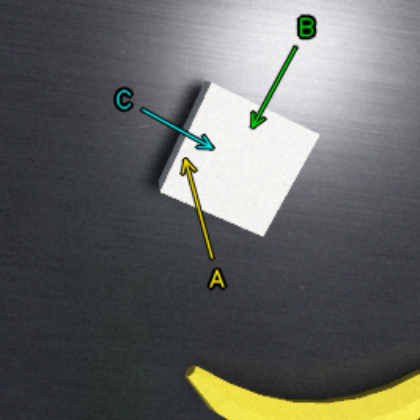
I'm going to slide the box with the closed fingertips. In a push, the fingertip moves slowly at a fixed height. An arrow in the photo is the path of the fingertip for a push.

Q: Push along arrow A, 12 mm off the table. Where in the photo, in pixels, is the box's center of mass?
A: [234, 159]

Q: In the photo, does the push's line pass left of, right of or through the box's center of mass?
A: Left of it

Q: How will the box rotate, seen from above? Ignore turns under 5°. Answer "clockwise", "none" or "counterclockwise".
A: clockwise
